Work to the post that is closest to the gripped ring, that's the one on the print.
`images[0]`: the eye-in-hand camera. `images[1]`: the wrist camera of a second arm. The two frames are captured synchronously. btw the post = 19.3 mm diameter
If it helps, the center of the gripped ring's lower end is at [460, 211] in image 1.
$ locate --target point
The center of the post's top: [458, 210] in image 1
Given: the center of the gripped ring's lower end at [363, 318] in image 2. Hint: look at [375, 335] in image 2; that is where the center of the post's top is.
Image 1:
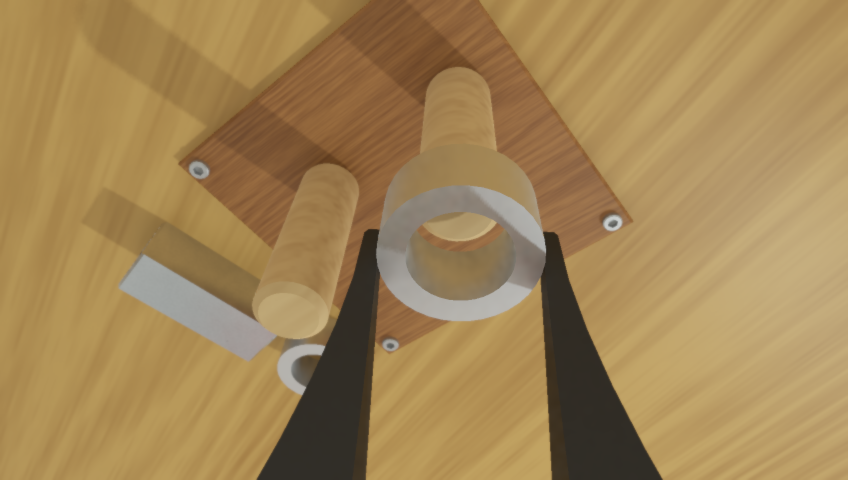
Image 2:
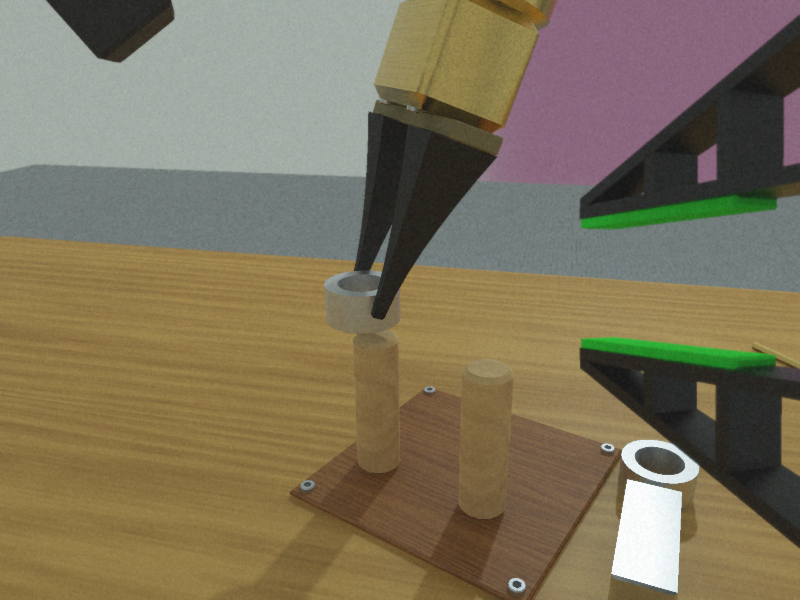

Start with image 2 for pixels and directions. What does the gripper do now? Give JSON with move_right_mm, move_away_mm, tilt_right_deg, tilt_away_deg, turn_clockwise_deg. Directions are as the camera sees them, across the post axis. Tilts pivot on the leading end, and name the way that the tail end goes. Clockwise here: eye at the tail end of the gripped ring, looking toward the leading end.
{"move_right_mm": 4.8, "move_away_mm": 1.1, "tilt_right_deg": 0, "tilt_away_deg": 0, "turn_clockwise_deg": 0}

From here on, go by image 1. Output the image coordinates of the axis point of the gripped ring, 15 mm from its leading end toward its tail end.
[460, 256]

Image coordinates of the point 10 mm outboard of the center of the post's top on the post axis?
[458, 236]

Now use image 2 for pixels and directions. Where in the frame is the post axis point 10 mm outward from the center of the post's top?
[375, 313]

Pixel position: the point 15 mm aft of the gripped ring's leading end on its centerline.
[362, 284]

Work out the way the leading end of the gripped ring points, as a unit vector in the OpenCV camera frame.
[0.01, 0.93, 0.37]

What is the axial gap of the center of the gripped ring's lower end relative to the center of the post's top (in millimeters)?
8 mm

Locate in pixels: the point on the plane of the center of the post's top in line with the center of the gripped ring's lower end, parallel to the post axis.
[364, 336]

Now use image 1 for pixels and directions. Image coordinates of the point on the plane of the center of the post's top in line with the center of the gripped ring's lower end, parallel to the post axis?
[459, 190]

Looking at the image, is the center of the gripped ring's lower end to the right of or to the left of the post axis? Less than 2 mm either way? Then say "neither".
neither
